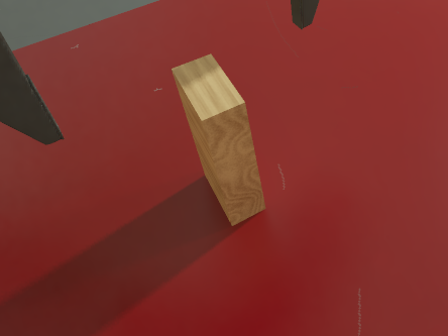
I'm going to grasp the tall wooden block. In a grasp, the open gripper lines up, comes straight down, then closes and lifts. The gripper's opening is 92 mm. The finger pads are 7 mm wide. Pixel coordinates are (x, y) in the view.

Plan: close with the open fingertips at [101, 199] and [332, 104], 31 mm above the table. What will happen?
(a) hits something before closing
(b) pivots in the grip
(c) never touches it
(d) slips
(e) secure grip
e
